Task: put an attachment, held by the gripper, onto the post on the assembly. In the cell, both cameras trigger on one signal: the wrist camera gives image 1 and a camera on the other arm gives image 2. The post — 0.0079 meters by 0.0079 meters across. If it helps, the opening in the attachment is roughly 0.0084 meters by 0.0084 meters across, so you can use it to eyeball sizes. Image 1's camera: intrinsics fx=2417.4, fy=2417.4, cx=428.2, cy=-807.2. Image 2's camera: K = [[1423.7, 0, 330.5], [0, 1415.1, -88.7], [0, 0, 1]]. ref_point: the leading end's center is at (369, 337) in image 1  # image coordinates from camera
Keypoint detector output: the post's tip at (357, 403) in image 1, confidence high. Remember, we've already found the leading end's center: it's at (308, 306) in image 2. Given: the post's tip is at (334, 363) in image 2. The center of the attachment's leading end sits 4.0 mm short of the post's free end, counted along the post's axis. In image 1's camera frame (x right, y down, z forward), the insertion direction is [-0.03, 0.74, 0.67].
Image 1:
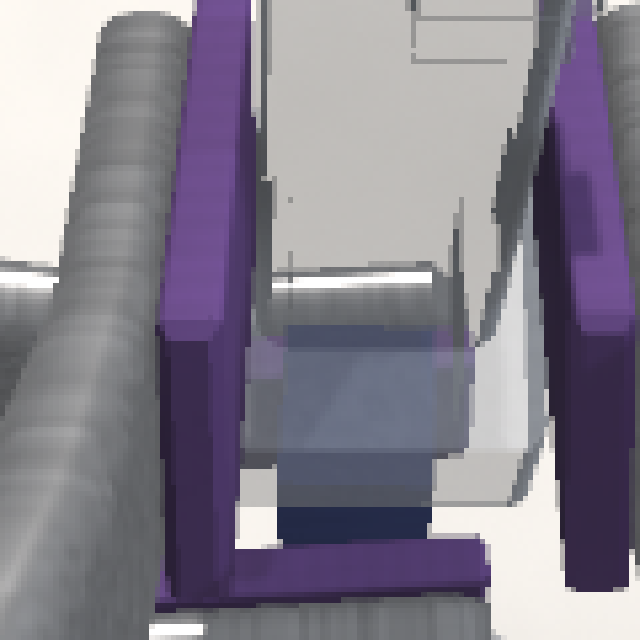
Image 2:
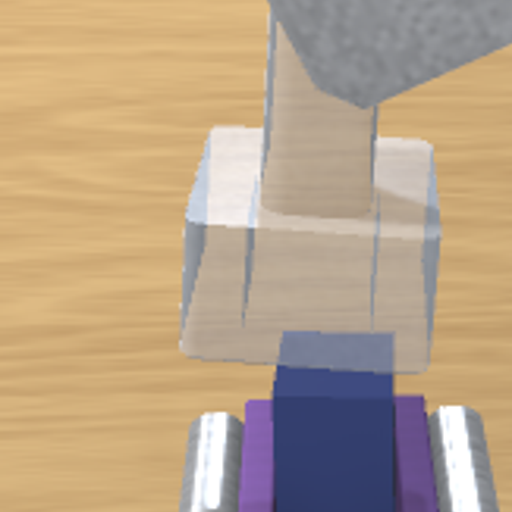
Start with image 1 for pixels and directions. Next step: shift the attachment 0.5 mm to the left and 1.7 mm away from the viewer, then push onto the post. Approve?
Not yet. That move goes the wrong way. Swing the attachment's tail end 5° away from the viewer, pivoting on its leading end. Move the attachment 0.5 mm to the left and 1.7 mm toward the viewer. Then push it straight on.
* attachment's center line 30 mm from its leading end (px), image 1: (399, 96)
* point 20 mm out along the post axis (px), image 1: (362, 226)
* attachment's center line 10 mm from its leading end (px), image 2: (317, 170)
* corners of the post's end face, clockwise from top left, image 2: (282, 331), (393, 332), (391, 398), (271, 396)
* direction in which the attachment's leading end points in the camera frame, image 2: [-0.06, 0.97, 0.23]
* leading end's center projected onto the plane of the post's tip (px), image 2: (310, 358)
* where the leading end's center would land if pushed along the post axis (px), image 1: (368, 370)
